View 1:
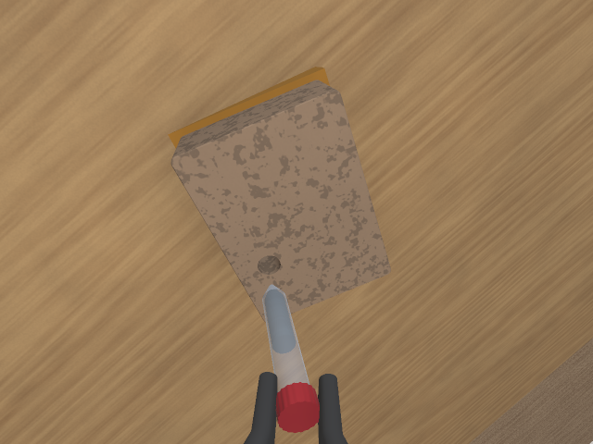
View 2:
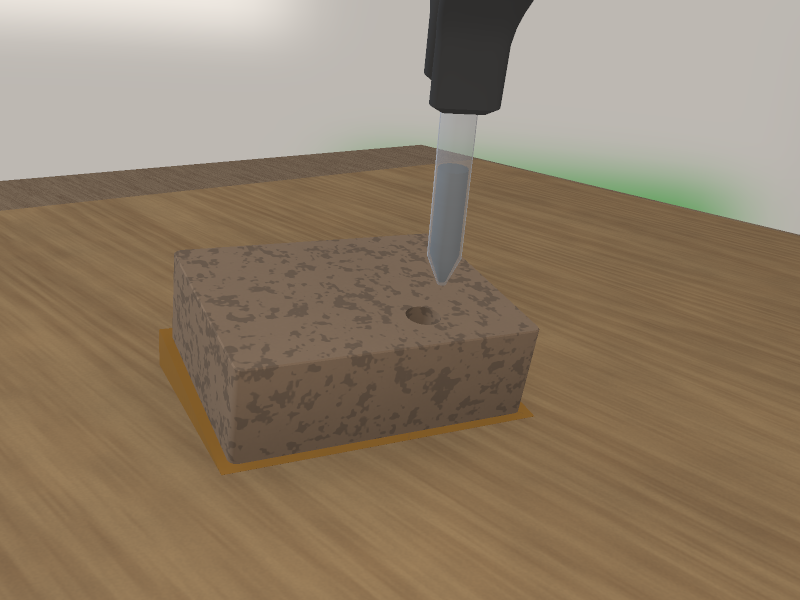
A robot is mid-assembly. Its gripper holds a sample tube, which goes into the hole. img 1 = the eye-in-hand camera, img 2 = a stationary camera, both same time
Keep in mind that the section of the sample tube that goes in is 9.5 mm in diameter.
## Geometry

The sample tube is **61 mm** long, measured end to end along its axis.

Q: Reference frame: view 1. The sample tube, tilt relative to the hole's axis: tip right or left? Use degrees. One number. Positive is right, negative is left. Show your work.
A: Tip at [271, 286]
50 mm back along its center line: [292, 383]
If it were straight, that would be at [290, 393]
The difference has a component of 3.9 px right
At about 3.42 px/mm, that's 3.9 / 3.42 = 1.1 mm
Its back end leans asin(1.1 / 50) = 1° that way, so its tip points left
=> -1
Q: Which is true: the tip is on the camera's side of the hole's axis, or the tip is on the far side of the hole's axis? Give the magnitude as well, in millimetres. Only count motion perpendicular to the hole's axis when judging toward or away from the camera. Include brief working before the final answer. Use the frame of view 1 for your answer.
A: View 1: tip at [271, 286], hole at [269, 265]
View 2: tip at [441, 283], hole at [423, 315]
Let g be the gap along the axis, d the offset away from view 1's camera, and s the offset to the right in view 1
s ≈ -0.5 mm
In view 1 it looks 9.0 mm out along the axis: 0.58 g + 0.81 d = 9.0
In view 2 it looks 9.7 mm out along the axis: 0.87 g + 0.15 d + 0.46 s = 9.7
Solving: g = 10.8 mm, d = 3.4 mm
=> far side, 3.4 mm
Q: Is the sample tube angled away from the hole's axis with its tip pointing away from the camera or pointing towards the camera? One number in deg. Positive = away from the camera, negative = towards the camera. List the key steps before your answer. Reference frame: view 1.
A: If it were straight, the sample tube would be seen about 39° from end-on
It's seen about 35° from end-on
Its back end leans 39 - 35 = 4° towards the camera, so its tip points away from the camera
=> 4
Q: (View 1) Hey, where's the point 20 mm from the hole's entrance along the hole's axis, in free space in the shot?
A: [274, 294]
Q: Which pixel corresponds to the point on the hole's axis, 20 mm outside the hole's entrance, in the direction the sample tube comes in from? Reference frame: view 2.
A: [434, 252]
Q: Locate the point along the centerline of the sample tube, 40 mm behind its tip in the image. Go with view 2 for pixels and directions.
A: [455, 145]
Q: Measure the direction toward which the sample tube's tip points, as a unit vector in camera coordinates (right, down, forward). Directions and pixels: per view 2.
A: [-0.07, 0.88, 0.48]
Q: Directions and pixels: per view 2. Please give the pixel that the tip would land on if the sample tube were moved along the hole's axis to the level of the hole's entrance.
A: [435, 316]
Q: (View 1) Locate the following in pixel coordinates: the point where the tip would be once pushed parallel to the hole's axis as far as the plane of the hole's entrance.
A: [269, 271]
